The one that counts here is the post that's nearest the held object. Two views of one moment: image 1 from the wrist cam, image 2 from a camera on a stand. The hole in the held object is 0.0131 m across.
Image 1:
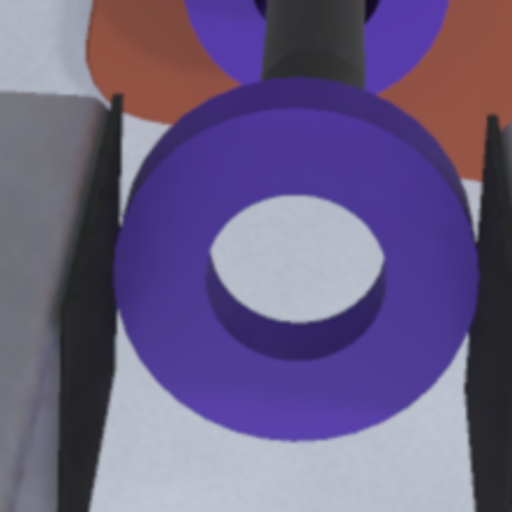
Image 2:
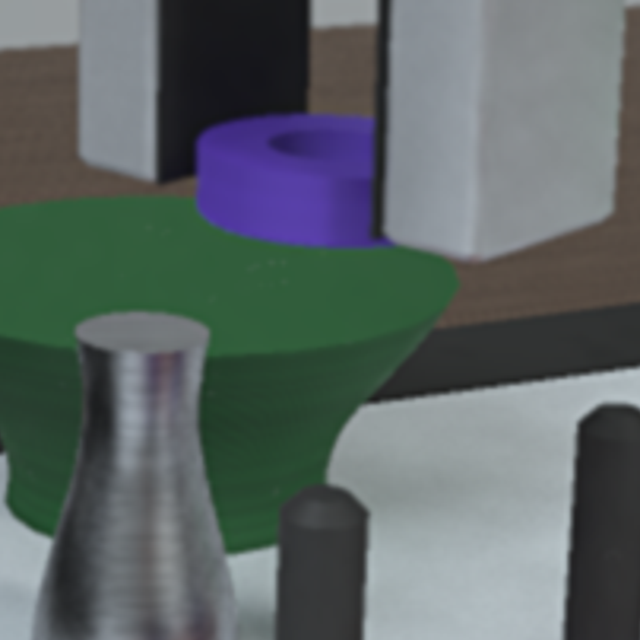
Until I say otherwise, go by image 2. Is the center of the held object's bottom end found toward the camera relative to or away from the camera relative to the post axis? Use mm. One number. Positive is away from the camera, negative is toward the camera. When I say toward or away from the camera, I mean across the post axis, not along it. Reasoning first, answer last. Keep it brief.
Image 2: leading end at x=331, y=212, post at x=325, y=493
Image 1: leading end at x=298, y=242, post at x=311, y=107
Let g be the gap along the axis, d the offset away from image 2's camera, and s the offset to the right in image 2
s ≈ -0.5 mm
In image 2 it looks 27.3 mm out along the axis: 0.94 g + 0.35 d = 27.3
In image 1 it looks 10.1 mm out along the axis: 0.35 g - 0.74 d - 0.58 s = 10.1
Solving: g = 28.9 mm, d = 0.4 mm
Answer: 0.4

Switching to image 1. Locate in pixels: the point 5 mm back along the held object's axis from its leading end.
x=296, y=269

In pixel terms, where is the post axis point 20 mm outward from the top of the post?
x=308, y=196

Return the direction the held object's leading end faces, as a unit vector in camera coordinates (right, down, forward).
[0.00, -0.35, 0.94]

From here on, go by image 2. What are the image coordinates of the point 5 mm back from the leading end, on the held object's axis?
x=333, y=163

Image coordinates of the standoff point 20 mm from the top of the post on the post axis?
x=333, y=302

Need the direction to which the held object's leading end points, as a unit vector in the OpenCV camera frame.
[-0.03, 0.97, 0.26]

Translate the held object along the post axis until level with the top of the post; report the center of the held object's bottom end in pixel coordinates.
x=319, y=491

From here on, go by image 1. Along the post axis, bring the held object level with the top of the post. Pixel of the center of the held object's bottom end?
x=304, y=107
